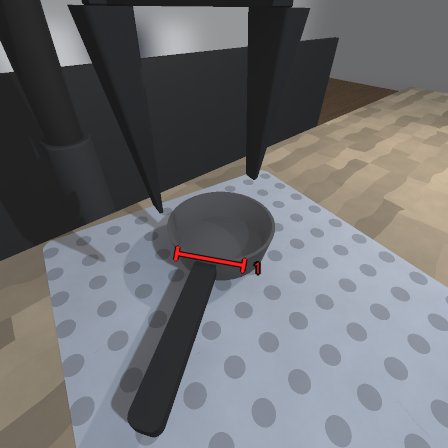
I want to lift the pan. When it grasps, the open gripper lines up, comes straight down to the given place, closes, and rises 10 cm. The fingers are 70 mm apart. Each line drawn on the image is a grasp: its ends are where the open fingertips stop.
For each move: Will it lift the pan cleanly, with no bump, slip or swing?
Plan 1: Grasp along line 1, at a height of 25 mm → No
